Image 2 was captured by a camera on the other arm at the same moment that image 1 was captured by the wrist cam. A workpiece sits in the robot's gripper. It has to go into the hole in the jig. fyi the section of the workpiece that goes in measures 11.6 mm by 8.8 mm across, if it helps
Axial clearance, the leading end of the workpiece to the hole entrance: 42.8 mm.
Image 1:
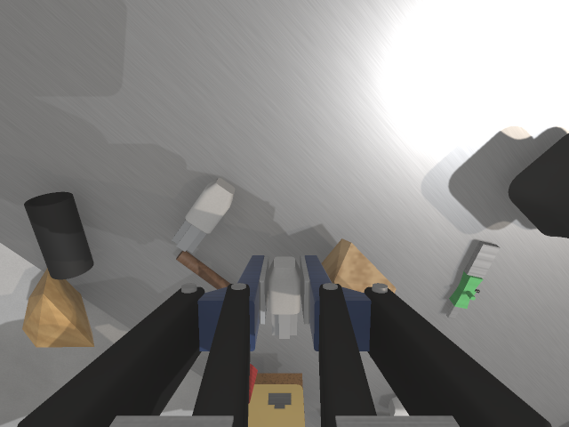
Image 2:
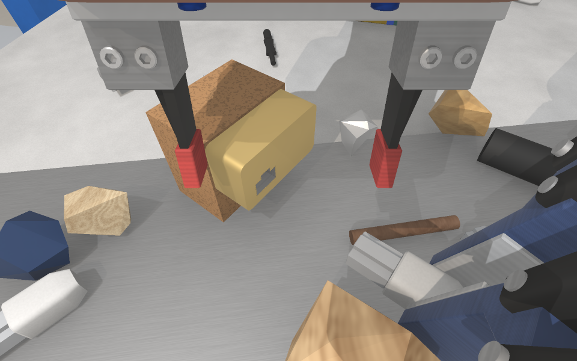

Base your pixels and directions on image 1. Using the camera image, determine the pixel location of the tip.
(284, 330)
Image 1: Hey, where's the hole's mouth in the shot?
(279, 398)
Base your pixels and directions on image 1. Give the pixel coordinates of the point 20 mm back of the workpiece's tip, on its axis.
(284, 296)
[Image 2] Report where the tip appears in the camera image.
(354, 247)
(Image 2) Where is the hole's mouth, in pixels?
(266, 180)
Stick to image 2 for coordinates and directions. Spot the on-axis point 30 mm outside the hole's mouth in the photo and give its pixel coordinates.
(328, 219)
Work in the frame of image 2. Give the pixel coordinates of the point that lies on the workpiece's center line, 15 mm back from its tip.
(393, 271)
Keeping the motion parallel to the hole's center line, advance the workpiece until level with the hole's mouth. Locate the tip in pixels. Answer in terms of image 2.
(262, 189)
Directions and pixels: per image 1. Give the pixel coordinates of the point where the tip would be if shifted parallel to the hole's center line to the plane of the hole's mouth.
(284, 394)
